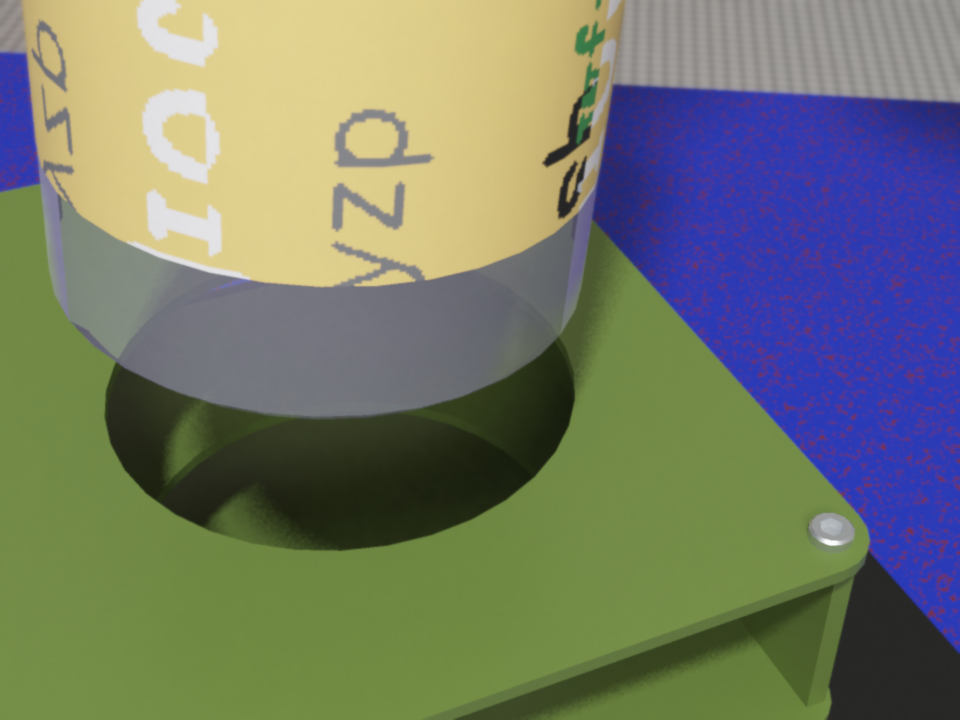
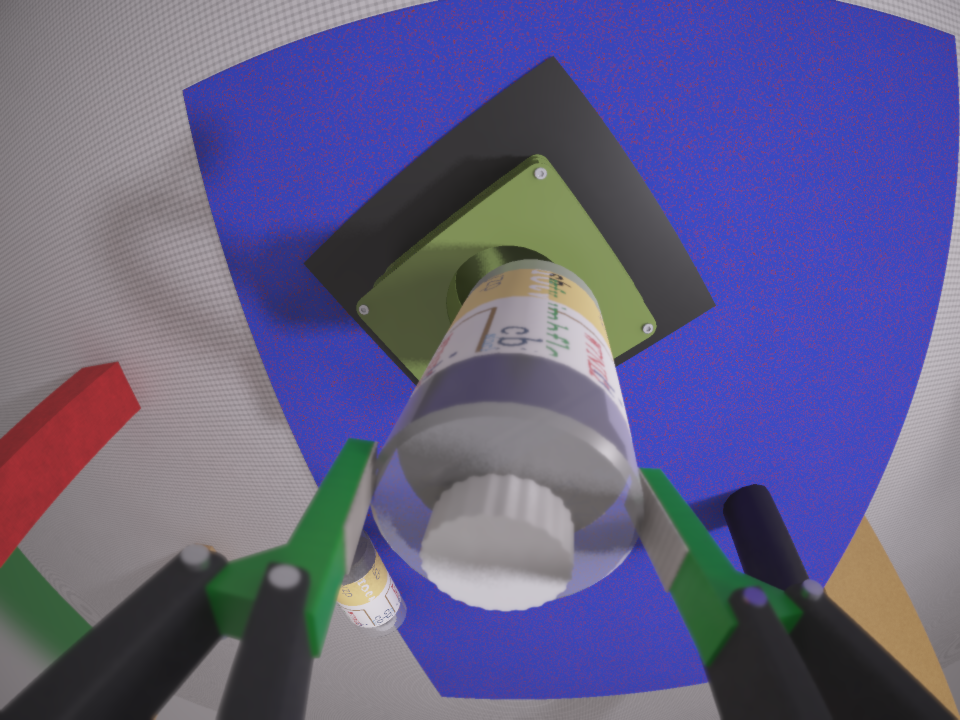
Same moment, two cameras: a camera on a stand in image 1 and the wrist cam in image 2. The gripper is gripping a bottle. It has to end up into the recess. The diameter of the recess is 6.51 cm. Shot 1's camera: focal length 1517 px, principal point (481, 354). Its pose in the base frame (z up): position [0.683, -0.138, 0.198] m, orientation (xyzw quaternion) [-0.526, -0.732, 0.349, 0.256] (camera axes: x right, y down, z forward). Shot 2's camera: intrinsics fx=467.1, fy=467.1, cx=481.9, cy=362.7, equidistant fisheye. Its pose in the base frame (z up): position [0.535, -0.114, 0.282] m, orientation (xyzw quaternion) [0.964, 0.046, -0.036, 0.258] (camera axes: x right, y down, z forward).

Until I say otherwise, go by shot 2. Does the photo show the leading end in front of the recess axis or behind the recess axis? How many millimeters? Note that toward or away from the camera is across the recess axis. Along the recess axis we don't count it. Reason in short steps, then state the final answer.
Shot 2: leading end at (531, 327), recess at (509, 307)
Shot 1: leading end at (320, 264), recess at (342, 381)
Let g be the gap along the axis, d the offset away from shot 2's camera, and s the offset to the right in shot 2
s ≈ 11.2 mm
In shot 2 it looks 7.9 mm out along the axis: 0.39 g + 0.92 d - 0.06 s = 7.9
In shot 1 it looks 14.5 mm out along the axis: 0.77 g + 0.23 d - 0.59 s = 14.5
Solving: g = 28.2 mm, d = -2.6 mm
Answer: in front, 2.6 mm
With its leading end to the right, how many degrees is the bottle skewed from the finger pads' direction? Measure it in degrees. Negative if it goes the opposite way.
9
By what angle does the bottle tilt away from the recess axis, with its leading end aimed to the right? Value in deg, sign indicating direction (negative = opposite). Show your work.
Leading end at (531, 327)
50 mm back along its center line: (524, 378)
If it were straight, that would be at (531, 386)
The difference has a component of 7.5 px to the left
At about 2.8 px/mm, that's 7.5 / 2.8 = 2.7 mm
Its rear end leans asin(2.7 / 50) = 3° that way, so its leading end points to the right
Answer: 3
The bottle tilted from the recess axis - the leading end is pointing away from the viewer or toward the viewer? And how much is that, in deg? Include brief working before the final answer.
If it were straight, the bottle would be seen about 25° from end-on
It's seen about 21° from end-on
Its rear end leans 25 - 21 = 4° toward the viewer, so its leading end points away from the viewer
Answer: away, 4°
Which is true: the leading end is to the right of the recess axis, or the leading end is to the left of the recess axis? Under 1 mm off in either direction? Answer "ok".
right
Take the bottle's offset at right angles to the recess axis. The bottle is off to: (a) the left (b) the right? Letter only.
b
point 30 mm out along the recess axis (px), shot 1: (330, 200)
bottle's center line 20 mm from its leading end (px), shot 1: (324, 117)
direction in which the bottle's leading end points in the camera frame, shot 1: [-0.09, 0.80, 0.59]
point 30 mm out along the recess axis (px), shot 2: (506, 332)
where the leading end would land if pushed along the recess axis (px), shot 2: (531, 303)
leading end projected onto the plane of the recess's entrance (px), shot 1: (332, 436)
